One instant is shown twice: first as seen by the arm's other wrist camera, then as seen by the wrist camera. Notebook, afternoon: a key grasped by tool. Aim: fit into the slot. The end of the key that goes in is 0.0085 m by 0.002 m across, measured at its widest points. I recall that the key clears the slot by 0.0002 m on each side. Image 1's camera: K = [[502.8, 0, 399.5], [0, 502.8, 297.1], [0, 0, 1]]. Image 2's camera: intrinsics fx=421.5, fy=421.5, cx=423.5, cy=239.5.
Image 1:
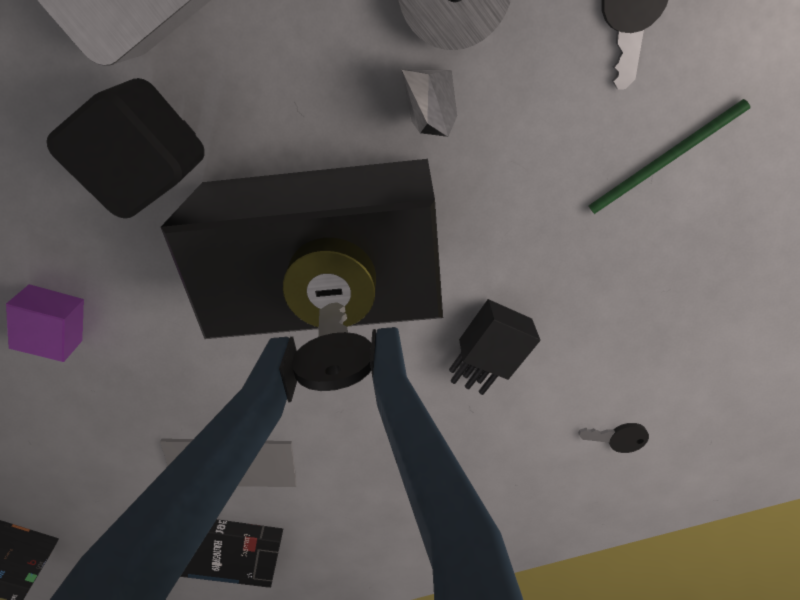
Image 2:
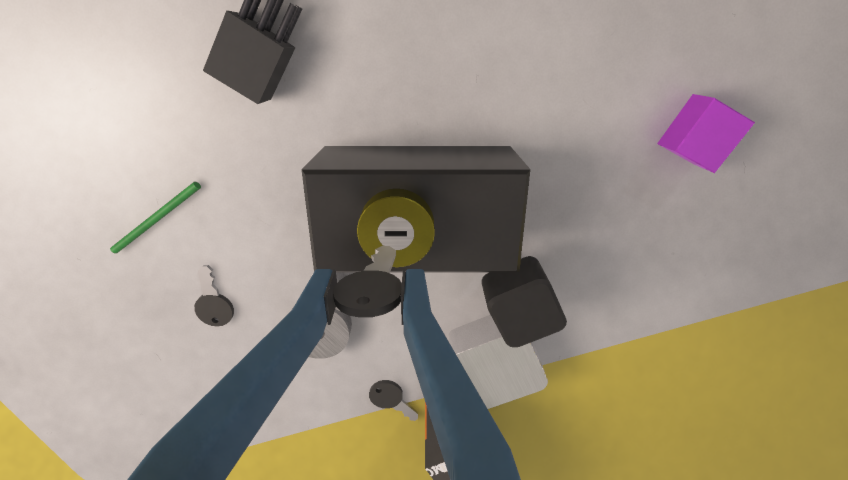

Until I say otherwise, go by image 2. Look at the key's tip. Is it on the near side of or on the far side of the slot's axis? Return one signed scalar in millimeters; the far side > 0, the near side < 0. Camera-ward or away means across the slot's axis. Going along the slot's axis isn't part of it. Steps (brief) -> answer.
Image 2: leading end at (386, 248), slot at (395, 233)
Image 1: leading end at (333, 305), slot at (328, 292)
Let g be the gap along the axis, d the offset away from image 2's camera, and s the offset to the right in image 2
s ≈ -2.7 mm
In image 2 it looks 5.9 mm out along the axis: 0.41 g + 0.91 d + 0.02 s = 5.9
In image 1 it looks 3.7 mm out along the axis: 0.54 g - 0.83 d + 0.14 s = 3.7
Solving: g = 10.4 mm, d = 1.9 mm
Answer: 1.9

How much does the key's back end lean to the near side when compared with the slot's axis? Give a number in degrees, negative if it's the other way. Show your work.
If it were straight, the key would be seen about 26° from end-on
It's seen about 31° from end-on
Its back end leans 31 - 26 = 5° to the far side, so its leading end points to the near side
Answer: -5

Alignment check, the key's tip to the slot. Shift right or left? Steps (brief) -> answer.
Leading end at (386, 248), slot at (395, 233)
Gap along the axis ≈ 10.3 mm
Pushed straight in, it lands at (388, 236)
Its miss has a component of 6.7 px left
Scale that way ≈ 2.54 px/mm
Offset = 6.7 / 2.54 = 2.6 mm
Answer: Right

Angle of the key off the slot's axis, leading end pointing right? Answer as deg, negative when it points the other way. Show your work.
Leading end at (386, 248)
30 mm back along its center line: (367, 294)
If it were straight, that would be at (378, 290)
The difference has a component of 9.9 px left
At about 3.24 px/mm, that's 9.9 / 3.24 = 3.1 mm
Its back end leans asin(3.1 / 30) = 6° that way, so its leading end points right
Answer: 6

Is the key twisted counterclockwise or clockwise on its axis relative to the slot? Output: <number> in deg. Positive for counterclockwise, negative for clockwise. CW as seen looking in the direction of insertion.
0
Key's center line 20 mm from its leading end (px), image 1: (333, 341)
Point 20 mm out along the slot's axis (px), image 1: (321, 328)
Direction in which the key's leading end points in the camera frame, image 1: [-0.12, -0.48, 0.87]
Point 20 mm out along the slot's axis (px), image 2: (392, 256)
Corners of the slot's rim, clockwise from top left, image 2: (384, 230), (407, 230), (407, 236), (384, 236)
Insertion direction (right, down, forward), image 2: [0.00, -0.42, 0.91]
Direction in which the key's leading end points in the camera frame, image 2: [0.11, -0.46, 0.88]
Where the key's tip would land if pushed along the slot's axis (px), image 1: (337, 288)

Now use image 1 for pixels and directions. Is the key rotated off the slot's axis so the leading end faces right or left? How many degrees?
5 degrees left

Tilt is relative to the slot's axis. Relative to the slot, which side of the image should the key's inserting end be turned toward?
Right
